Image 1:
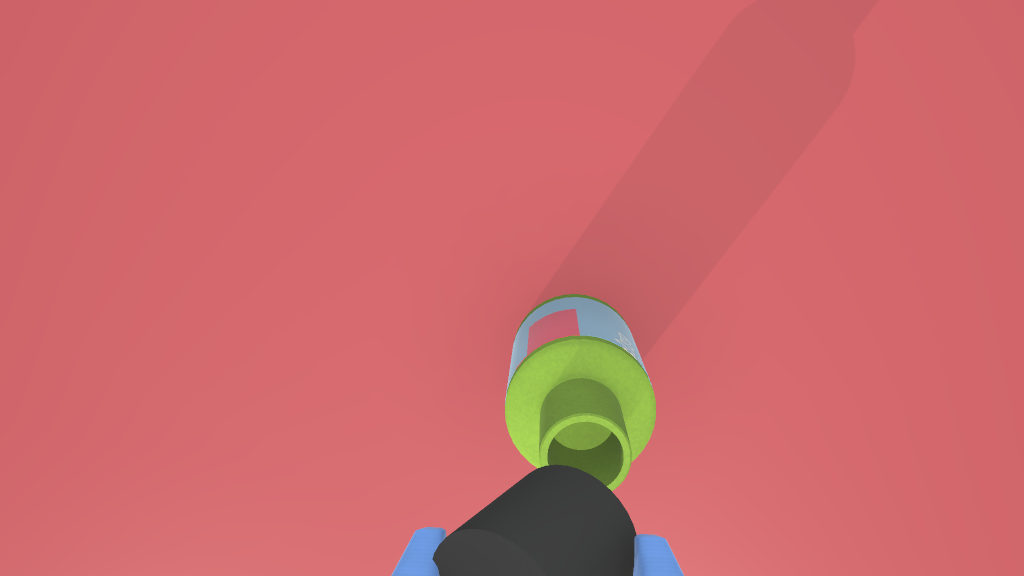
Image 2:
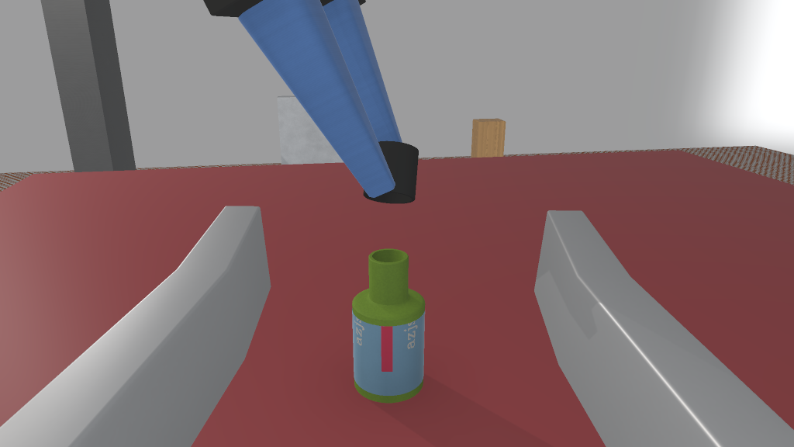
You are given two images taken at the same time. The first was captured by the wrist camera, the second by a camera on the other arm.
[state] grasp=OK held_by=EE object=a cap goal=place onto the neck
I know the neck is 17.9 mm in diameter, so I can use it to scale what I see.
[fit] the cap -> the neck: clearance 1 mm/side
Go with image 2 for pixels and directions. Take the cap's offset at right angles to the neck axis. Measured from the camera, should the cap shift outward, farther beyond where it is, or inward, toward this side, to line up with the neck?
Inward
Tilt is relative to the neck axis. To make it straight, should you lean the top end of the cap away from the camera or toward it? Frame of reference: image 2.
toward
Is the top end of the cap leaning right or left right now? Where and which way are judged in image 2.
Right
